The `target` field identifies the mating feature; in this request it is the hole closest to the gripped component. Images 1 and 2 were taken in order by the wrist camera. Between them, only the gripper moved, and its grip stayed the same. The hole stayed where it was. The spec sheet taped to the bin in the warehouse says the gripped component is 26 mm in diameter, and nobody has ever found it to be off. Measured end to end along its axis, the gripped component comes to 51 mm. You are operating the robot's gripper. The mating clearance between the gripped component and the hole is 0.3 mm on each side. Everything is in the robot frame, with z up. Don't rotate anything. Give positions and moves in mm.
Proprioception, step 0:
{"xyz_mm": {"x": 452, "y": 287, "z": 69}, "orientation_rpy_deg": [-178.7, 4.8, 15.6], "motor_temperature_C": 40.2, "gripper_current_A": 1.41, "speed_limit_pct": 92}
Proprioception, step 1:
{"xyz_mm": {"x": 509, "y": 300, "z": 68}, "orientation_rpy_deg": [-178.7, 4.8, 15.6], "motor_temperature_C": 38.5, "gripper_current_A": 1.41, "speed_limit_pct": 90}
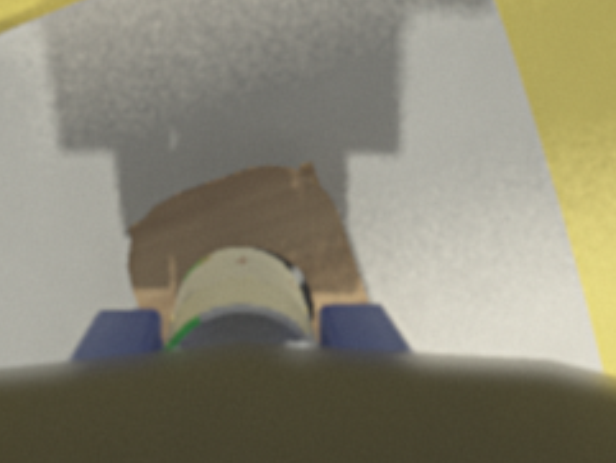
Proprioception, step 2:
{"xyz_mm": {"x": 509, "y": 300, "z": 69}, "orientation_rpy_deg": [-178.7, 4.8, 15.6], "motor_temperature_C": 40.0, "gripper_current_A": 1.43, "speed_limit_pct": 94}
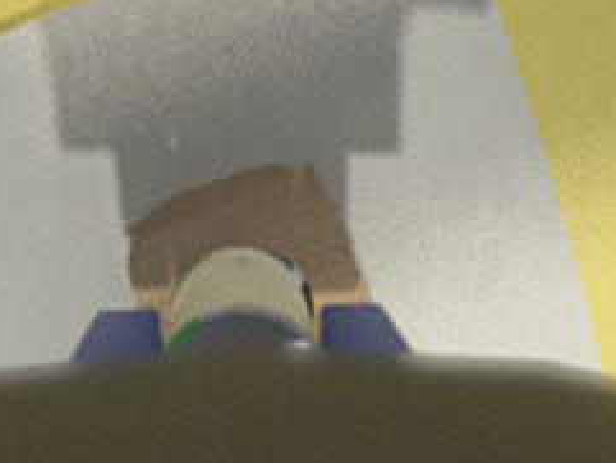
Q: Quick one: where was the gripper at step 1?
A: {"x": 509, "y": 300, "z": 68}
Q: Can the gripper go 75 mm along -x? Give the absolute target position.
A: {"x": 434, "y": 300, "z": 69}
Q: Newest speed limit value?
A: 94%
